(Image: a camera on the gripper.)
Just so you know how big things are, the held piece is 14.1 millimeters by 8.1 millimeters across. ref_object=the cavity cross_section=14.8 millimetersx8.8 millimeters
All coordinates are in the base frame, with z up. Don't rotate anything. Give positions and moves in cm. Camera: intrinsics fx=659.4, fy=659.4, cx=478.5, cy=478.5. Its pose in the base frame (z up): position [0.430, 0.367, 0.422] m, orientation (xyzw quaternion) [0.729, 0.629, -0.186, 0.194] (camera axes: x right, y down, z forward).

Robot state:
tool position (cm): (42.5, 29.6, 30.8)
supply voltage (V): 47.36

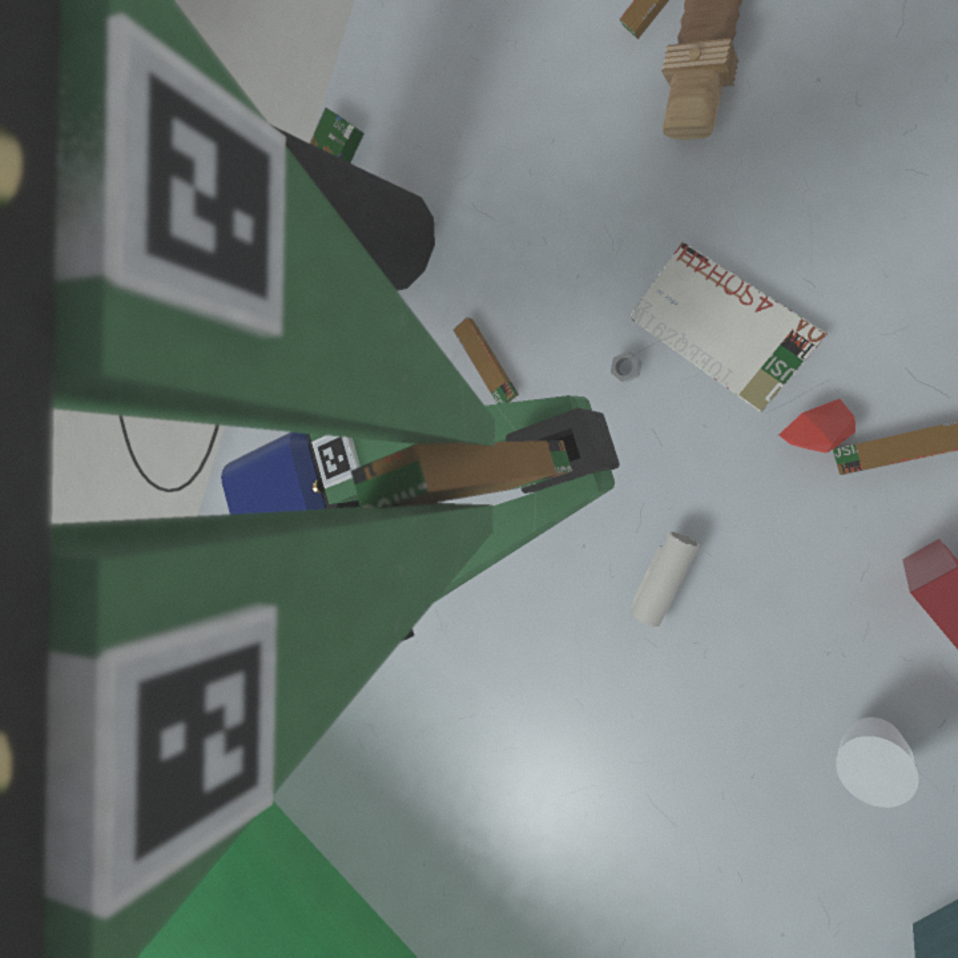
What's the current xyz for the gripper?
(42.5, 29.6, 30.8)

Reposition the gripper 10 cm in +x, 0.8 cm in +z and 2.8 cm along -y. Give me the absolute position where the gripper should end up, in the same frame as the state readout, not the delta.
(52.5, 26.8, 31.6)
